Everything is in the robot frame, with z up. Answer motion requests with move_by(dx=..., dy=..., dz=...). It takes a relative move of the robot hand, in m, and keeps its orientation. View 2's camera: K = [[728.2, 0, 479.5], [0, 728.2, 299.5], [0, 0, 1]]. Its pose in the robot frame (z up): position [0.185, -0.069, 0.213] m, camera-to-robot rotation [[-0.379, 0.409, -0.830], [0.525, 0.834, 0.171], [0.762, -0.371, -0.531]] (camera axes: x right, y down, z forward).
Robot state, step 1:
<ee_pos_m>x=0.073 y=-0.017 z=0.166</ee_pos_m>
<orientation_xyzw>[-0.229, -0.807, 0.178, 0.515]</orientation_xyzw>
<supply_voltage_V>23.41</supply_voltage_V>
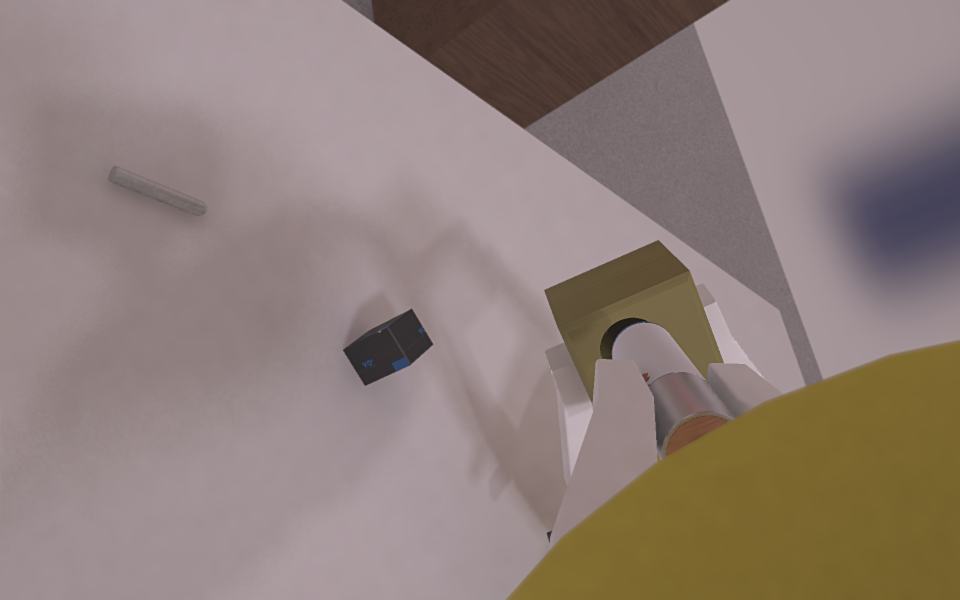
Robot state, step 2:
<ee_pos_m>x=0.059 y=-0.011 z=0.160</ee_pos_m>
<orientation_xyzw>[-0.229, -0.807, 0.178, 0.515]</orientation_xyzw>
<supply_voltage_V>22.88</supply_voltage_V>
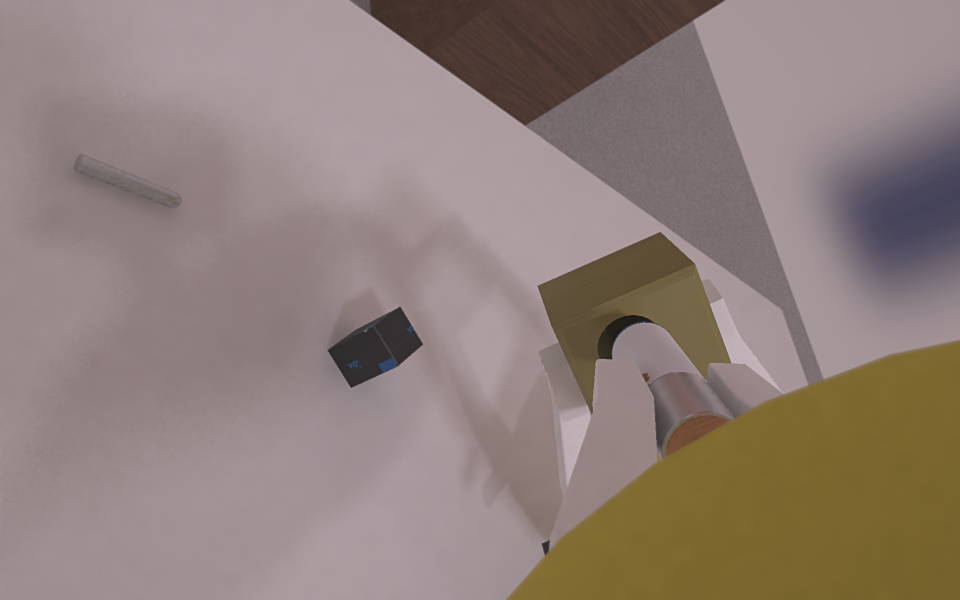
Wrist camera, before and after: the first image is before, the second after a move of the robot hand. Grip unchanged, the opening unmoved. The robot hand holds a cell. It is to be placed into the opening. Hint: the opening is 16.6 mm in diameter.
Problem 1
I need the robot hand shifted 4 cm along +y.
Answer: move_by(dx=0.000, dy=0.040, dz=0.000)

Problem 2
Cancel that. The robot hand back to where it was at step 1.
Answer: move_by(dx=0.014, dy=-0.006, dz=0.006)

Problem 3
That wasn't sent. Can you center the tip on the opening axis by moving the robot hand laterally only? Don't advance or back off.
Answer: move_by(dx=0.000, dy=0.004, dz=-0.002)

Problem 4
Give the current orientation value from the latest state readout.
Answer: [-0.229, -0.807, 0.178, 0.515]
